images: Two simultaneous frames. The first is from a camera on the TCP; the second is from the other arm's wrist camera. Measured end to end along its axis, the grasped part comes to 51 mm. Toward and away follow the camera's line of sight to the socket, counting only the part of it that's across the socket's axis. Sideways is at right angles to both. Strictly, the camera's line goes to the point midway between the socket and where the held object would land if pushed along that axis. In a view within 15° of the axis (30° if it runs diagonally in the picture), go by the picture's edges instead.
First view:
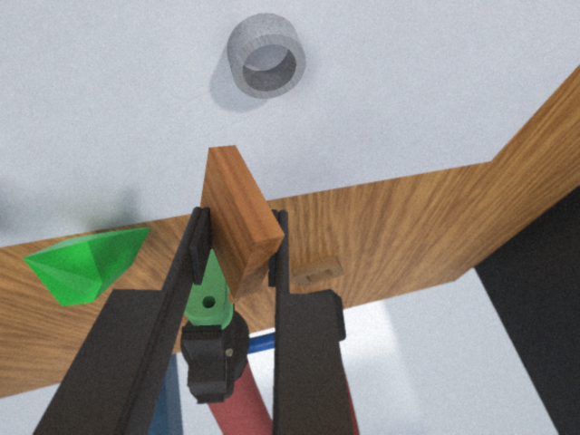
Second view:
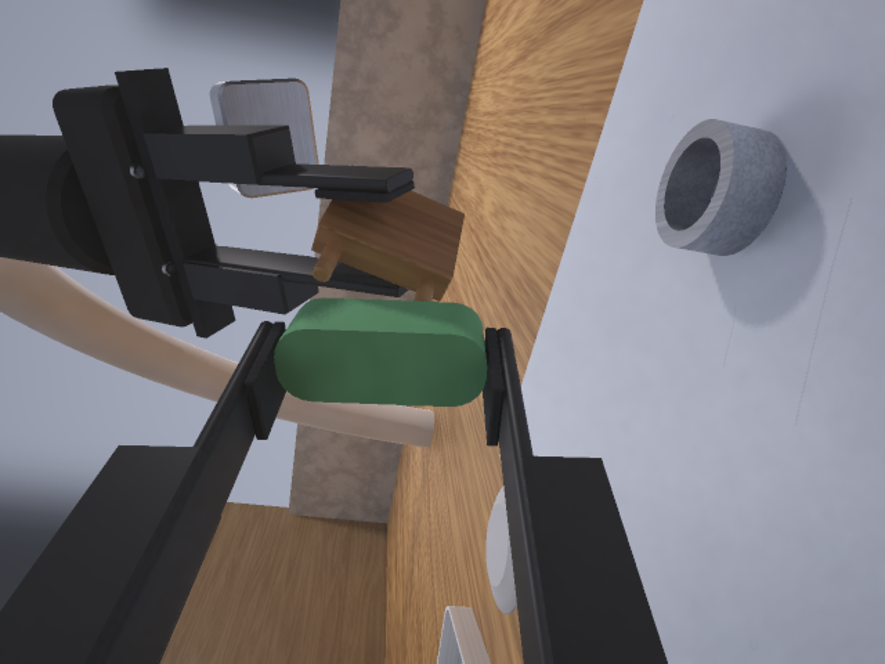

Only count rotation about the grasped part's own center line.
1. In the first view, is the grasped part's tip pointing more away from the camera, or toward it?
Away
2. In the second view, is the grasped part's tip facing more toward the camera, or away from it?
Toward
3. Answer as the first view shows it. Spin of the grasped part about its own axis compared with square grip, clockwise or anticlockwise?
Anticlockwise
